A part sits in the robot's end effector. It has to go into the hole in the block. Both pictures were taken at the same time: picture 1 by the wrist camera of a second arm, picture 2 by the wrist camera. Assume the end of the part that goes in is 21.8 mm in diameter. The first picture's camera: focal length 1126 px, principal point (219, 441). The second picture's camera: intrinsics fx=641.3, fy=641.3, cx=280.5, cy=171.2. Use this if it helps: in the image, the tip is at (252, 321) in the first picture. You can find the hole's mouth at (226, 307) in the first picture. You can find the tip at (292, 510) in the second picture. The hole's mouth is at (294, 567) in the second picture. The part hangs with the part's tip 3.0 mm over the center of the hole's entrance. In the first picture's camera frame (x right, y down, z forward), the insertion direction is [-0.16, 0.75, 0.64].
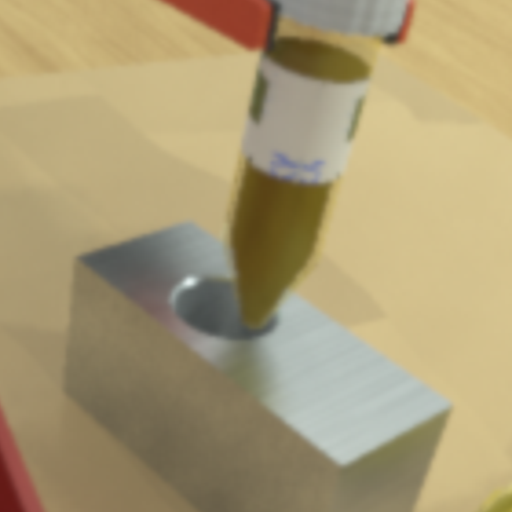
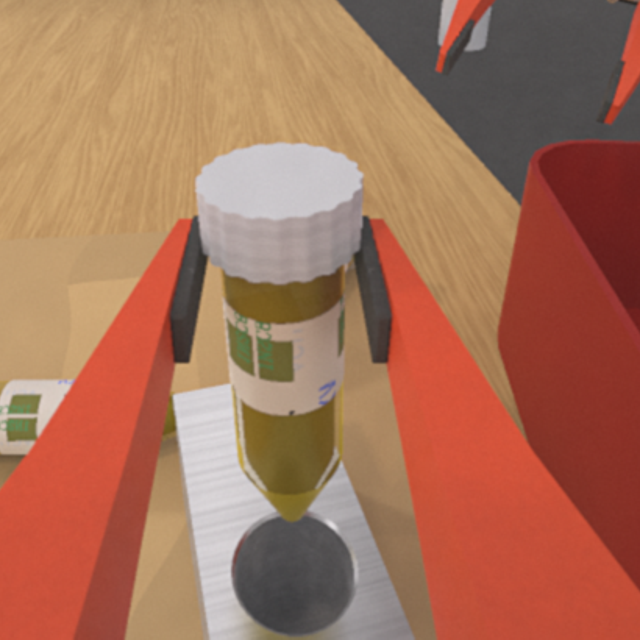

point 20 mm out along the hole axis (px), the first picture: (241, 232)
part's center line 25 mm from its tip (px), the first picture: (276, 224)
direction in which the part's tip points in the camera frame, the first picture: [-0.19, 0.76, 0.62]
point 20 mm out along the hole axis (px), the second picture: (295, 503)
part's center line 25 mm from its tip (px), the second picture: (289, 429)
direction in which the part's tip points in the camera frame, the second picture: [0.03, 0.89, 0.45]
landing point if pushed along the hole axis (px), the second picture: (292, 519)
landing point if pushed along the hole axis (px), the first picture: (249, 332)
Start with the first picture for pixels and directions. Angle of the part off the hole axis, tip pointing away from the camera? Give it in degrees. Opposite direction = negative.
-1
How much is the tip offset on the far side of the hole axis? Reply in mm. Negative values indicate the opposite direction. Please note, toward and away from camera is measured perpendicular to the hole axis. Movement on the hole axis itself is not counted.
-9
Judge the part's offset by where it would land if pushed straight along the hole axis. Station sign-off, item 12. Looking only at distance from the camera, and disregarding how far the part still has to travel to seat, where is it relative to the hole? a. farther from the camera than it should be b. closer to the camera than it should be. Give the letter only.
b
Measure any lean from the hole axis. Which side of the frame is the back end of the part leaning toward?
Right
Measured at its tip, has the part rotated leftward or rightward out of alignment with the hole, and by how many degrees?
Leftward, 2°
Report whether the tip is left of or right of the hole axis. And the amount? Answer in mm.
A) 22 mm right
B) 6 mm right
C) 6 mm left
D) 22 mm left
B
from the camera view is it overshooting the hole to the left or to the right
to the right
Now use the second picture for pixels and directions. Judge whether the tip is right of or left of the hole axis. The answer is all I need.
left
